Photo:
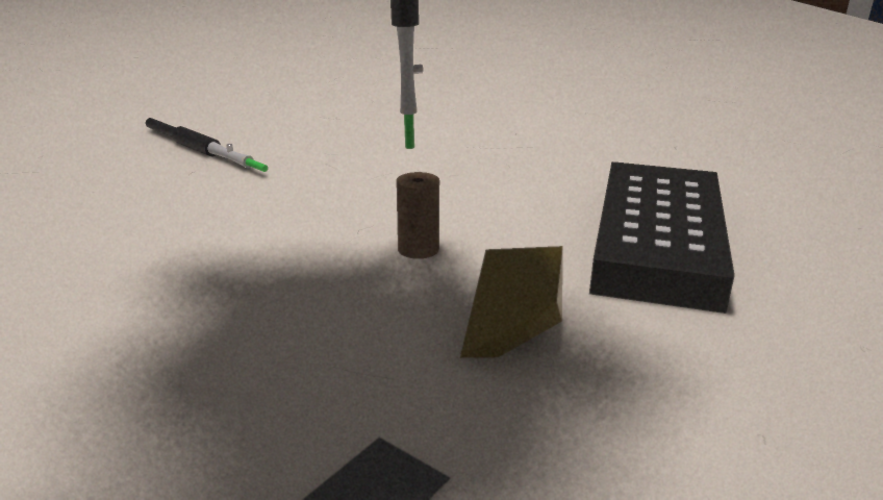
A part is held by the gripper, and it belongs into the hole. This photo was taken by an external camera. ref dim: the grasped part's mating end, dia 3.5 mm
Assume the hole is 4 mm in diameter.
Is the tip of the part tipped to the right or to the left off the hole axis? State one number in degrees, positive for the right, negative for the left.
1
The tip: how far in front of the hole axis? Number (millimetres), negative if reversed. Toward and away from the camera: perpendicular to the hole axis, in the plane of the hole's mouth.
-1
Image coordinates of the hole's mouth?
(417, 179)
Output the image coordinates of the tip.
(410, 147)
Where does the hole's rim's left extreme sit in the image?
(412, 179)
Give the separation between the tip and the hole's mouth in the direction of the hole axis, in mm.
12
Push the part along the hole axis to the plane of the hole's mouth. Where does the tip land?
(410, 178)
